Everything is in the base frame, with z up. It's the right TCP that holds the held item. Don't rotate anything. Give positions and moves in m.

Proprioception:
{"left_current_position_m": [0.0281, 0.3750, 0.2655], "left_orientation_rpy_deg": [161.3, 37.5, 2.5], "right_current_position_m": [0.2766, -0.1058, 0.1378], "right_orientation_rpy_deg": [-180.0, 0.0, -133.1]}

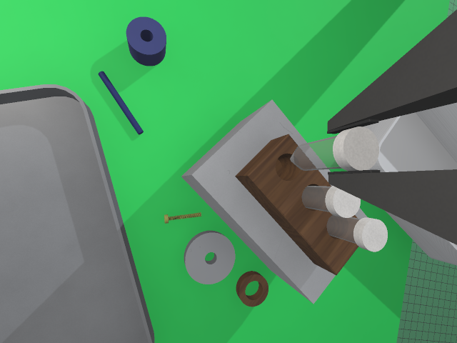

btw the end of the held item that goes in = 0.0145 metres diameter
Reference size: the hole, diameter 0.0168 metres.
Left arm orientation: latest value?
[161.3, 37.5, 2.5]

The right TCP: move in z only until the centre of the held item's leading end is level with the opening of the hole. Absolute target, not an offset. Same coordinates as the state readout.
[0.2766, -0.1058, 0.1320]

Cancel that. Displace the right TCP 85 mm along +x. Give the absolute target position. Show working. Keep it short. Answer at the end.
Now at [0.2766, -0.1058, 0.1378]
Move by [0.0850, 0.0000, 0.0000]
x: 0.2766 + 0.0850 = 0.3616
y: -0.1058 + 0.0000 = -0.1058
z: 0.1378 + 0.0000 = 0.1378
Answer: [0.3616, -0.1058, 0.1378]
